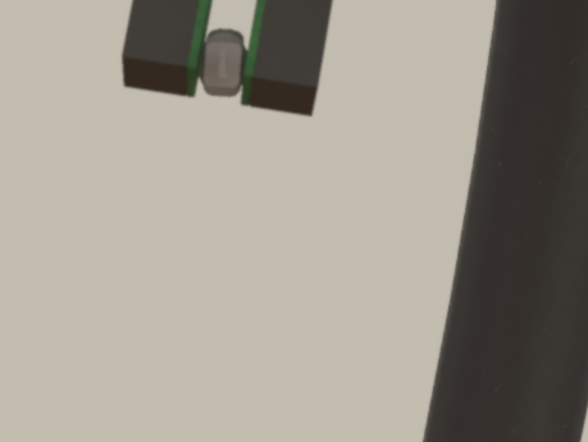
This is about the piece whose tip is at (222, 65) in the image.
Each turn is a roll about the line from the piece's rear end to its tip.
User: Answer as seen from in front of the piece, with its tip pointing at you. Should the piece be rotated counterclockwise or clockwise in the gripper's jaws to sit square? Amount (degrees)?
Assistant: 5° clockwise
